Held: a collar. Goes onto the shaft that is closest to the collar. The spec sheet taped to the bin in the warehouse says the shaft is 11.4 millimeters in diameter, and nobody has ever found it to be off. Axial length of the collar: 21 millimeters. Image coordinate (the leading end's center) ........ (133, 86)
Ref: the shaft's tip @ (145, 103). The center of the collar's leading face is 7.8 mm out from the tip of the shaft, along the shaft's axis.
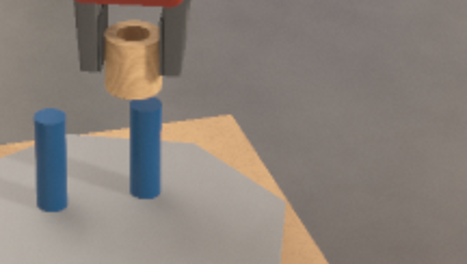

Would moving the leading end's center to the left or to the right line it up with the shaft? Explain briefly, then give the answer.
Leading end at (133, 86), shaft at (145, 103)
Gap along the axis ≈ 7.8 mm
Pushed straight on, it lands at (133, 105)
Its miss has a component of 12.7 px to the left
Scale that way ≈ 2.84 px/mm
Offset = 12.7 / 2.84 = 4.5 mm
Answer: Right

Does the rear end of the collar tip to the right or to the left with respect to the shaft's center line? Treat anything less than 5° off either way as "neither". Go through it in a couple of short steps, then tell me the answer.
Leading end at (133, 86)
20 mm back along its center line: (133, 35)
If it were straight, that would be at (133, 35)
The difference has a component of 0.0 px to the right
At about 2.91 px/mm, that's 0.0 / 2.91 = 0.0 mm
Its rear end leans asin(0.0 / 20) = 0° that way
Answer: neither

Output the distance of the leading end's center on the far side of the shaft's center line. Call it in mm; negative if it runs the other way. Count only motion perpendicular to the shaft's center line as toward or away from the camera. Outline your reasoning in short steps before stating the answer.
Leading end at (133, 86), shaft at (145, 103)
Gap along the axis ≈ 7.8 mm
Pushed straight on, it lands at (133, 105)
Its miss has a component of 2.0 px nearer to the camera
Scale that way ≈ 1.4 px/mm
Offset = 2.0 / 1.4 = 1.4 mm
Answer: -1.4
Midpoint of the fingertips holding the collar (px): (133, 60)
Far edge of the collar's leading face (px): (133, 72)
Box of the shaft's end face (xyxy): [130, 95, 161, 111]
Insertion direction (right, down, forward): [0.05, 0.87, 0.49]
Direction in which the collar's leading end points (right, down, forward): [0.05, 0.87, 0.49]
